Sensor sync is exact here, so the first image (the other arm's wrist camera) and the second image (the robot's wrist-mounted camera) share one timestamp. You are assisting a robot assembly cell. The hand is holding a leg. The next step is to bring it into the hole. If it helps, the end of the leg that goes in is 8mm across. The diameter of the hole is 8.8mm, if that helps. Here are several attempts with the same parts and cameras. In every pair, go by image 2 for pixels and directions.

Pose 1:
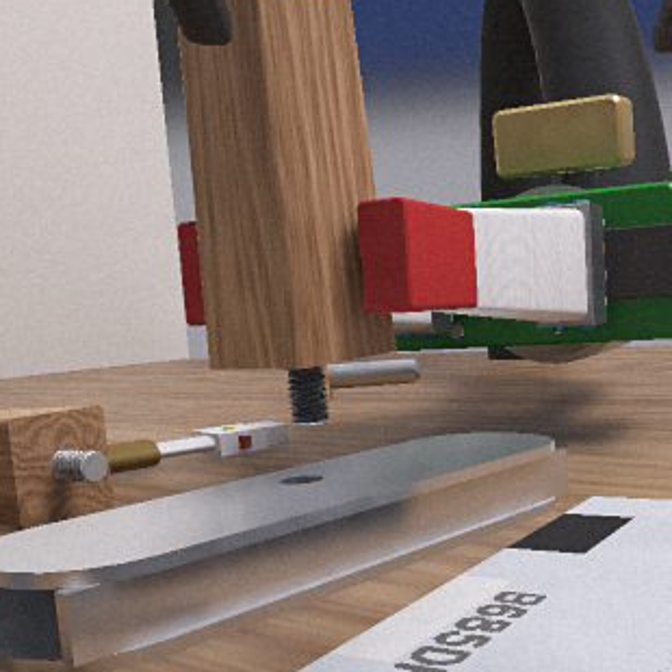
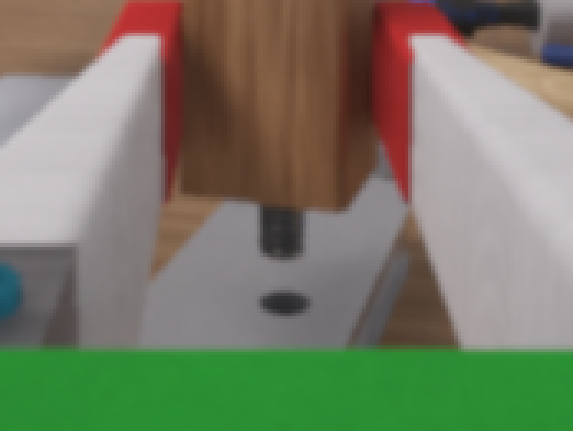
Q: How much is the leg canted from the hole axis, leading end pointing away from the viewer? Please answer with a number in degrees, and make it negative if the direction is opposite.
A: -2.4
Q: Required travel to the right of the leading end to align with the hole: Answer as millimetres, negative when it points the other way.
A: 0.6

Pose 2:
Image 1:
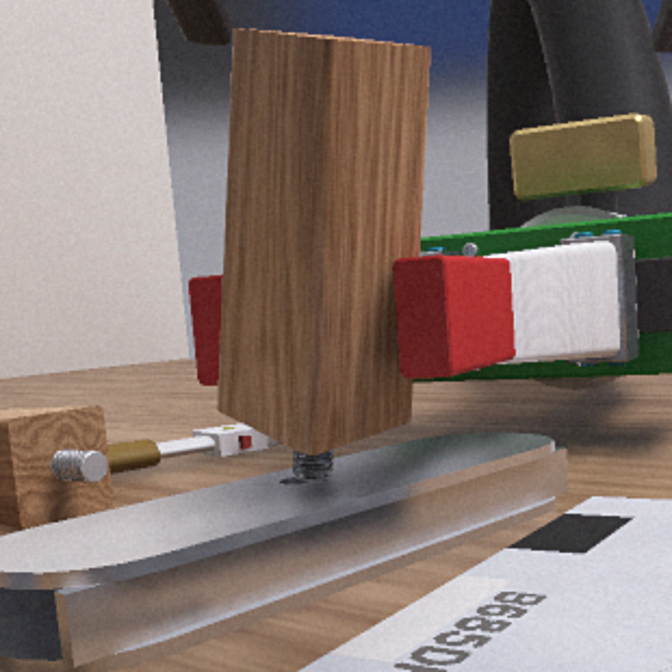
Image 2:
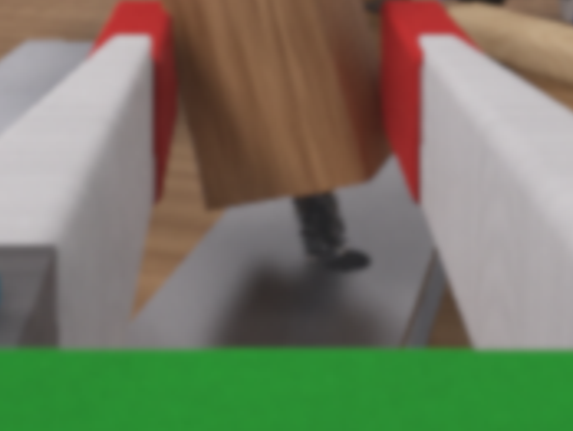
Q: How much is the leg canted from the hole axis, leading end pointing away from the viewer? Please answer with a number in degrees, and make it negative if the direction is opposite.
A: -9.3
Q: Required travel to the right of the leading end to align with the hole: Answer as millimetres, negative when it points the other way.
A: 2.7

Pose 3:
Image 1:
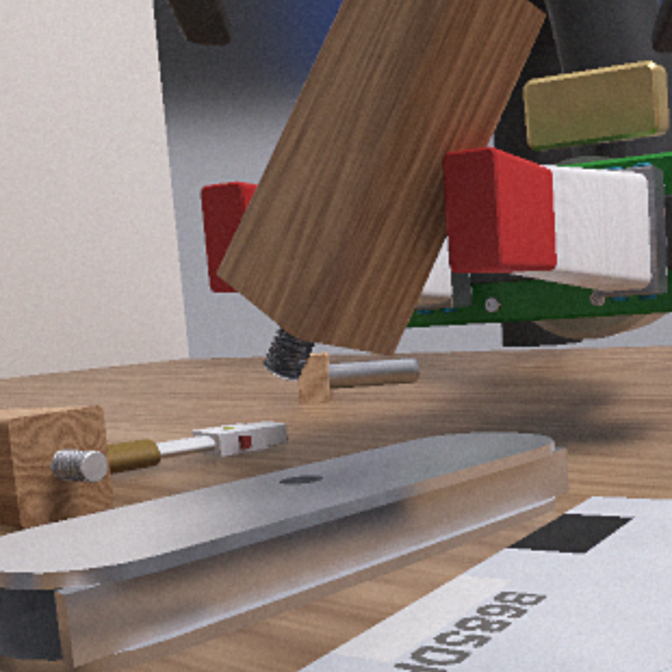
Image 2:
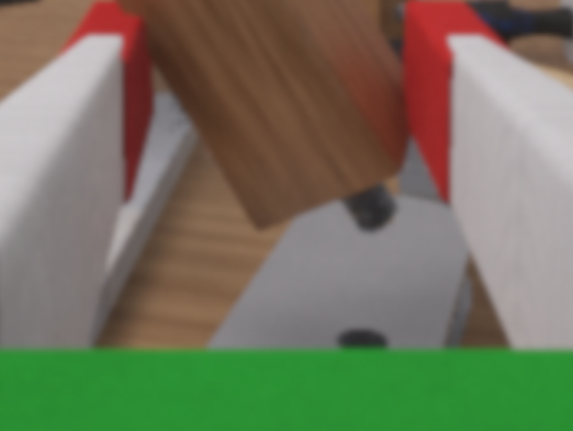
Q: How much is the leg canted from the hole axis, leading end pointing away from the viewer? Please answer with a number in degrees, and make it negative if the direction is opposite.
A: 6.9
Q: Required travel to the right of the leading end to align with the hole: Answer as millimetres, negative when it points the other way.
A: -2.6

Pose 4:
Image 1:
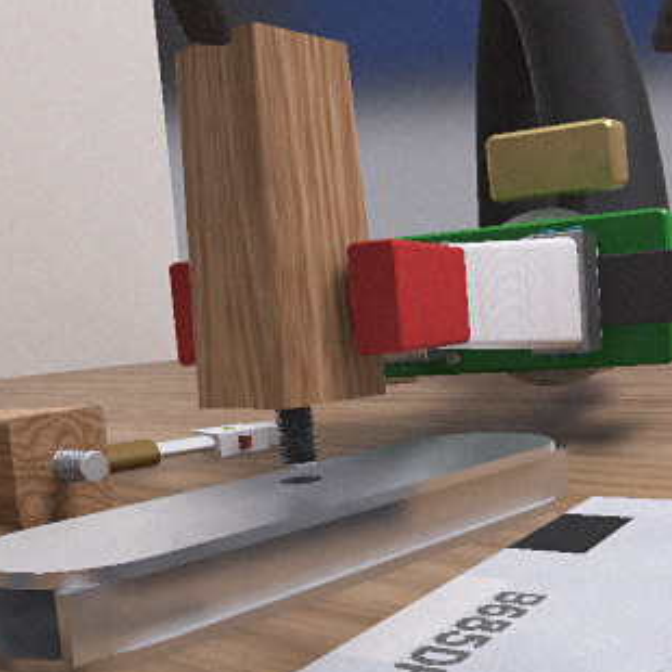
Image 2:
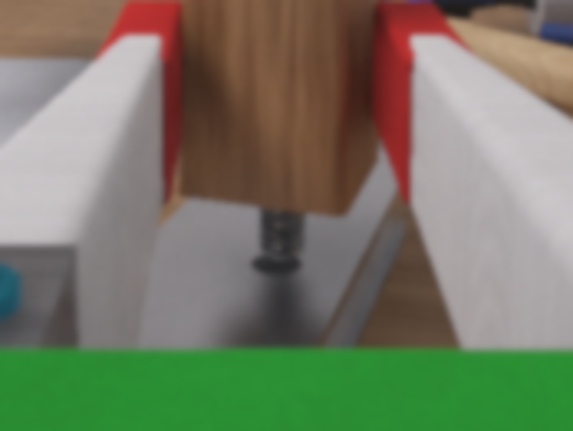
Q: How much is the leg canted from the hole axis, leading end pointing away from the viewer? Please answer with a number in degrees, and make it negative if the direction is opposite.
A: 0.9
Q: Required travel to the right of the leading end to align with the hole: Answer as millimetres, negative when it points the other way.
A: -1.0
